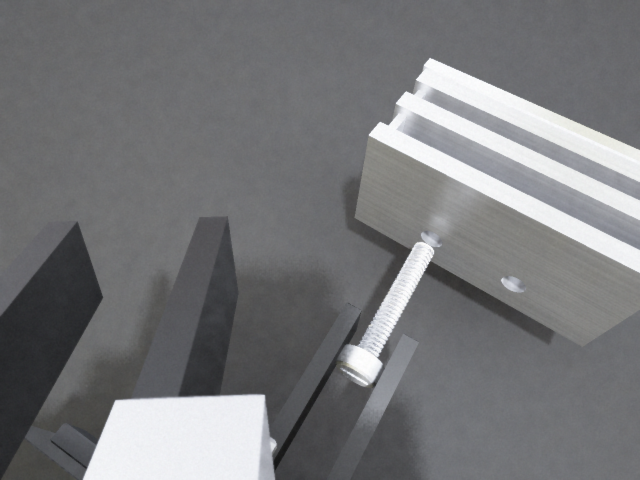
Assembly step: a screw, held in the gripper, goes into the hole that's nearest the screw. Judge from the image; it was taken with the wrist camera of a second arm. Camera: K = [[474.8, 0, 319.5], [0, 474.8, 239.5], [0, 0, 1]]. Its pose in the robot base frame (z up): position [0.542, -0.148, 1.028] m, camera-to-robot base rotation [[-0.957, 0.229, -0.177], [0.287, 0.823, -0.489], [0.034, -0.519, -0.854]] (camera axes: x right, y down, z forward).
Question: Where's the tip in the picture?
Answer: (424,248)

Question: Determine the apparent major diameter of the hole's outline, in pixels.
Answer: 23 px

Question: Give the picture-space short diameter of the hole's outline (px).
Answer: 13 px

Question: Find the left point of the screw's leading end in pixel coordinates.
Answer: (415,243)

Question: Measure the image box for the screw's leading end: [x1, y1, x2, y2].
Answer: [415, 241, 434, 255]

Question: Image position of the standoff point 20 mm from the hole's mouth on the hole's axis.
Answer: (406,277)

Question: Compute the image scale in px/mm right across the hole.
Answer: 2.7

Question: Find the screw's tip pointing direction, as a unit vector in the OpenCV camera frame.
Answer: [0.51, -0.74, 0.44]

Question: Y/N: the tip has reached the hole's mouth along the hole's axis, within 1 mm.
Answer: no

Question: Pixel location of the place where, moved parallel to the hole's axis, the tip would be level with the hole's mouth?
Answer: (431,238)

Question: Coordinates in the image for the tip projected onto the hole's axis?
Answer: (425,249)

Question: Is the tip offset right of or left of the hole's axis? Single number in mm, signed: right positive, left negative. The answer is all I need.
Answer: -0.2

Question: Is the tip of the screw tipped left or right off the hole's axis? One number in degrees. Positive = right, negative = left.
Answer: -3

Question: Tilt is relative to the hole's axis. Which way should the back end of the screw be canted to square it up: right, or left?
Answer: It should be canted left.

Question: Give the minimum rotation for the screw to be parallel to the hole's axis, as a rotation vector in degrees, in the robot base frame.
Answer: [1, -1, -3]

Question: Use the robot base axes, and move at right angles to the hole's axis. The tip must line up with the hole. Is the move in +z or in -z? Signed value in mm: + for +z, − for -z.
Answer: -0.1

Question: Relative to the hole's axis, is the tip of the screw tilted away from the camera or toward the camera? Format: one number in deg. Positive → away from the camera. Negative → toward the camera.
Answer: -1

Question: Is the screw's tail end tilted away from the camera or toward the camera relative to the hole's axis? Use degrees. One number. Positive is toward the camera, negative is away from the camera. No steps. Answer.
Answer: -1

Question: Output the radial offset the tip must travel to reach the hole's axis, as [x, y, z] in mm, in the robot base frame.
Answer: [-0.1, 0.1, -0.1]
